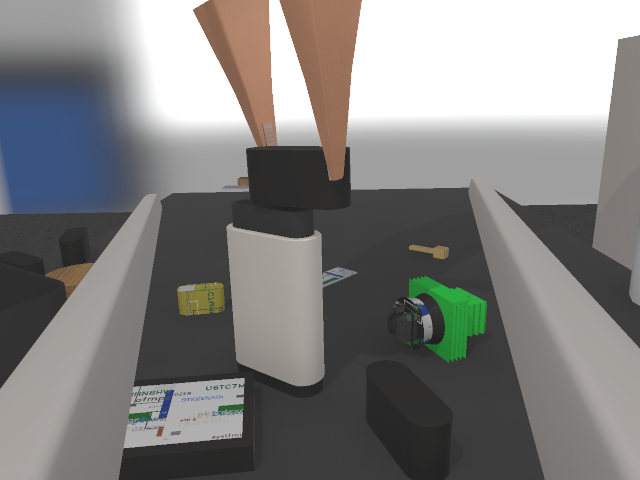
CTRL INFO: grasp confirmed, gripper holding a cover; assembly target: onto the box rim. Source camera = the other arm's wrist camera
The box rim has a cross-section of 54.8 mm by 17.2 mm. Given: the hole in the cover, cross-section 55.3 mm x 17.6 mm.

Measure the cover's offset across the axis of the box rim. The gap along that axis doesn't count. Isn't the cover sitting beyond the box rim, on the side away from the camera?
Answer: No
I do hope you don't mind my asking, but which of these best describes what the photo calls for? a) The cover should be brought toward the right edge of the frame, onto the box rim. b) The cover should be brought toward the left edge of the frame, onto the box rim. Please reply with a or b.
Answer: b
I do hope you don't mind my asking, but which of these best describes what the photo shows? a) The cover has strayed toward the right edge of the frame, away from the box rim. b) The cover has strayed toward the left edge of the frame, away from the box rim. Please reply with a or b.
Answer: a
